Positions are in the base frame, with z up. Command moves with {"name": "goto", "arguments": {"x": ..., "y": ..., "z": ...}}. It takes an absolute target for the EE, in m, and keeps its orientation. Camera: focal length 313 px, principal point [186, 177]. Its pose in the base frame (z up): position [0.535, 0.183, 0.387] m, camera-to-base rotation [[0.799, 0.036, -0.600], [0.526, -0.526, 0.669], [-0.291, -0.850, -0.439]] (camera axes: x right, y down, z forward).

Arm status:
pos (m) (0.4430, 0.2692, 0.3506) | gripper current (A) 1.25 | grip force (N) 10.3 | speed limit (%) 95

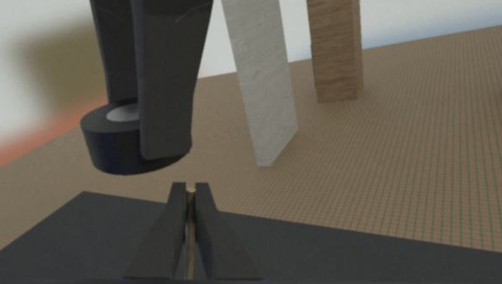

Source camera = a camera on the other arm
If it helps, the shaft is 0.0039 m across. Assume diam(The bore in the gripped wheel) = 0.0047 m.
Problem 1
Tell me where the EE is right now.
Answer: (0.4430, 0.2692, 0.3506)
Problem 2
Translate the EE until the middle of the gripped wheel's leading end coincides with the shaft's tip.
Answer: {"name": "goto", "arguments": {"x": 0.4611, "y": 0.2699, "z": 0.3321}}
